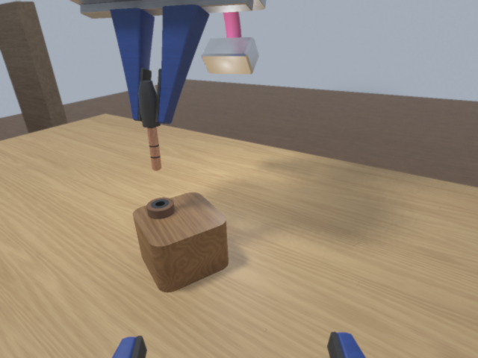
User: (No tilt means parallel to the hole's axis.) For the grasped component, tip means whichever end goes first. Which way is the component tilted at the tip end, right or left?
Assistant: Left

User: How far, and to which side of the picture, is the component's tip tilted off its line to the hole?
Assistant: 2.1° to the left

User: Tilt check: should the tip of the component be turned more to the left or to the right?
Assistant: right

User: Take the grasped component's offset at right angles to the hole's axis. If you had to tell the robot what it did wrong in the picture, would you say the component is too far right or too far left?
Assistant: I'd say it's too far right.

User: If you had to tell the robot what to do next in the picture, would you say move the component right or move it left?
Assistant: I'd say move it left.

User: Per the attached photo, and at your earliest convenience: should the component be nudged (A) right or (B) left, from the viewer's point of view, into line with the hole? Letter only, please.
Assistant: B

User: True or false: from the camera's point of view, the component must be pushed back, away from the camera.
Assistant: False

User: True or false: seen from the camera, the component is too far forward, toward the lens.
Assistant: False

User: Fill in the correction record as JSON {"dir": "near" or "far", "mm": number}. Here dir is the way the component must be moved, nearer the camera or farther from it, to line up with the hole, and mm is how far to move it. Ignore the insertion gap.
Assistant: {"dir": "near", "mm": 2.5}

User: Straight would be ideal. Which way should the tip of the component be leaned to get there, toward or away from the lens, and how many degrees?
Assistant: Away from the lens, 2.4°
